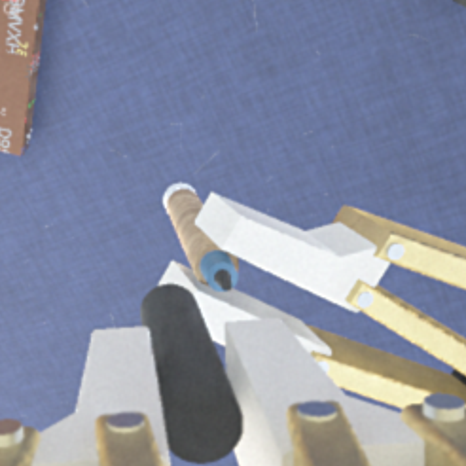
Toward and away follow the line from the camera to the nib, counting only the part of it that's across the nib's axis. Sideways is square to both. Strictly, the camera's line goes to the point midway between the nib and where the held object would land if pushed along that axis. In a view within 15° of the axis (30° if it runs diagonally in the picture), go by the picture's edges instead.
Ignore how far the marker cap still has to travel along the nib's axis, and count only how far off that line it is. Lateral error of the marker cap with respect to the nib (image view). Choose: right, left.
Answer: Left

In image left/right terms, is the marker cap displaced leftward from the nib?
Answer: Yes
